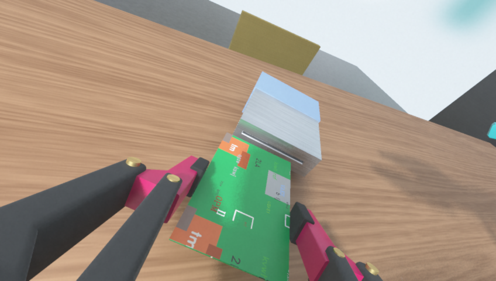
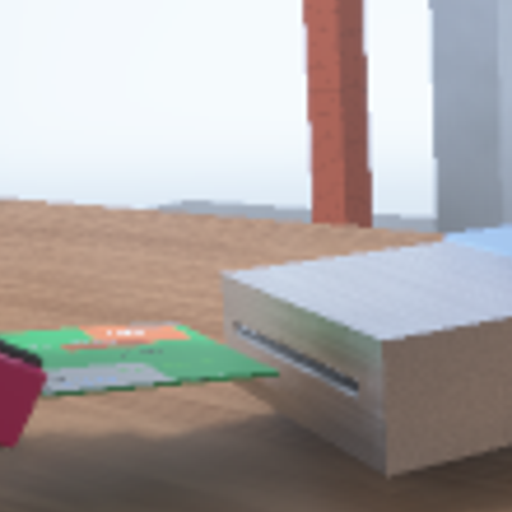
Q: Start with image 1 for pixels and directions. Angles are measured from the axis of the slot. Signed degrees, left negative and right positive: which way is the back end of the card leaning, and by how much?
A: +1.6°

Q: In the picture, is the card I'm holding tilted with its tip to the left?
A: Yes

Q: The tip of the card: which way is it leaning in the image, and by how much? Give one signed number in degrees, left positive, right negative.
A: 1.6°

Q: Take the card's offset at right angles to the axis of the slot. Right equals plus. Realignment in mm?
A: 11 mm

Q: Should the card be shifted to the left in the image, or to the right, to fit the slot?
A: It should be shifted to the right.

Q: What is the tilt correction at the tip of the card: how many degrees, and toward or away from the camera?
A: 5.1° toward the camera

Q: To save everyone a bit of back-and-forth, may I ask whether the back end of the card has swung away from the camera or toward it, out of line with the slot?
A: Toward

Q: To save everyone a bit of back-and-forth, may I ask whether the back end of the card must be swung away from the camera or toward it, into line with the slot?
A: Away

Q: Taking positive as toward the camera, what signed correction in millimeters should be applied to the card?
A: -4 mm

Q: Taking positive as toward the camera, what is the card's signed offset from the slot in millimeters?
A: +4 mm

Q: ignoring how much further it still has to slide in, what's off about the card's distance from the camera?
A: it's too close

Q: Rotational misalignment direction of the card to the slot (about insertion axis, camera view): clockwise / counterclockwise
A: counterclockwise

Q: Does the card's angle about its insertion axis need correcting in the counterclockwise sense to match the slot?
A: No.
